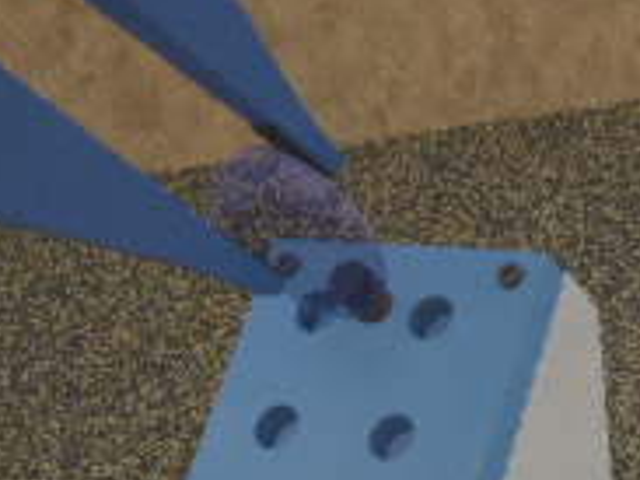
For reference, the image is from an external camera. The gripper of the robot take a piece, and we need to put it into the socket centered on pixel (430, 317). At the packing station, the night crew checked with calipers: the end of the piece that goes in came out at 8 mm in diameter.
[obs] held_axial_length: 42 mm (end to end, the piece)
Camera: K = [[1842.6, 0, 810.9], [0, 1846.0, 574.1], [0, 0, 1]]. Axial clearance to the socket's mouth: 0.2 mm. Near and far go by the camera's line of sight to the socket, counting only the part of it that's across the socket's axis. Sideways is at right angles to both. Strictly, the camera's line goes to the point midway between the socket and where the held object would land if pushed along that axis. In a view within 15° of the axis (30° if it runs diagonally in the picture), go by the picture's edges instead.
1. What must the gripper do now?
Shift the piece 5.8 mm right and 11.0 mm towards the camera. Then slide it straight in.
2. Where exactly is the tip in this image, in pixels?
x=374, y=306
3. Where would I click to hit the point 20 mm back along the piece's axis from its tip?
x=317, y=248
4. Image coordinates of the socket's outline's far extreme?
x=416, y=304
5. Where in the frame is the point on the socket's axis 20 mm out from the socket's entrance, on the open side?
x=375, y=259
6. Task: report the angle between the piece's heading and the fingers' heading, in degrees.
17
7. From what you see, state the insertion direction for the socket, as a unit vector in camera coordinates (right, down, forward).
[0.29, 0.37, 0.88]
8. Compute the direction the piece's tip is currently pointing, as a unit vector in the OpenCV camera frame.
[0.29, 0.37, 0.88]
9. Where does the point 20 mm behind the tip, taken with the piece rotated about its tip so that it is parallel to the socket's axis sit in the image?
x=317, y=248
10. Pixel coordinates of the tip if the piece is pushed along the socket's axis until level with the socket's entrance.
x=375, y=306
